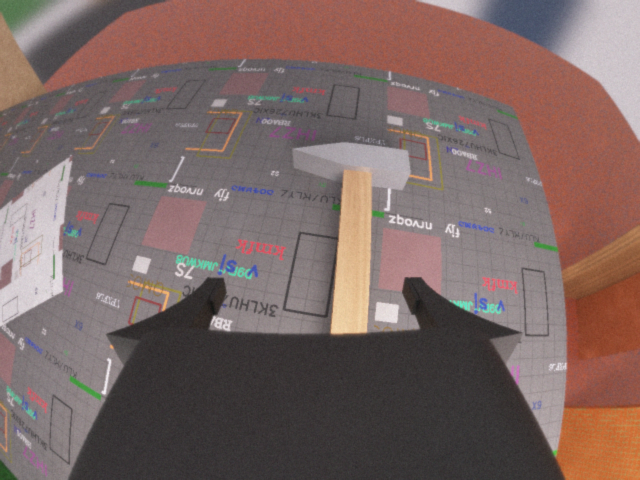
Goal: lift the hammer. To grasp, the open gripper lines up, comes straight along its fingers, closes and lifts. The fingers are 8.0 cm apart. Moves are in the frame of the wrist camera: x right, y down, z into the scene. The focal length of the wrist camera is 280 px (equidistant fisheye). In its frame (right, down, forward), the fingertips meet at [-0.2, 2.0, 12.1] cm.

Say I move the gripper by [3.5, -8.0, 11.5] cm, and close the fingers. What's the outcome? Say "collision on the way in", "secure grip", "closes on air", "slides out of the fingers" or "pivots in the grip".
collision on the way in

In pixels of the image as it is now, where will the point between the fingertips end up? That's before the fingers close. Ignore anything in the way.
[357, 171]
